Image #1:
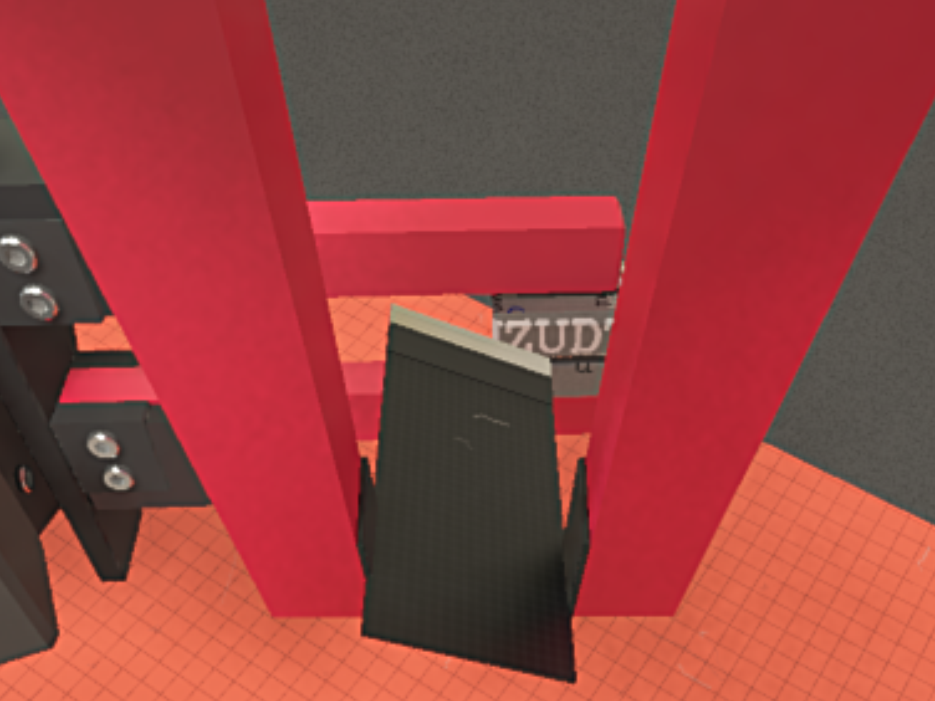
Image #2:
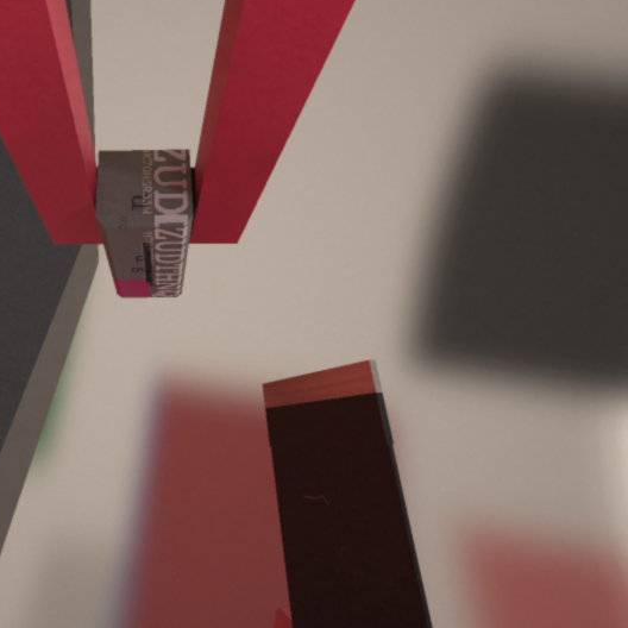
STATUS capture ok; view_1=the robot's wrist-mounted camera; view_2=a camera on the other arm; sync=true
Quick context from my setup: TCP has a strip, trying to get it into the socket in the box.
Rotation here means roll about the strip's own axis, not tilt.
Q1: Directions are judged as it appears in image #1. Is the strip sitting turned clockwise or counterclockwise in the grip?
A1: clockwise
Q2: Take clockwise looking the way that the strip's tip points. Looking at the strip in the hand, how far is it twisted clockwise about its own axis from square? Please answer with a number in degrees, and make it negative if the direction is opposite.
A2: 21
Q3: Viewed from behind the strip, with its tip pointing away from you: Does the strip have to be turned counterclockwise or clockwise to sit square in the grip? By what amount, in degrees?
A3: counterclockwise, 21 degrees
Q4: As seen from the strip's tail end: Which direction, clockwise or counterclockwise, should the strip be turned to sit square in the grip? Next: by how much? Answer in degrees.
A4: counterclockwise, 21 degrees
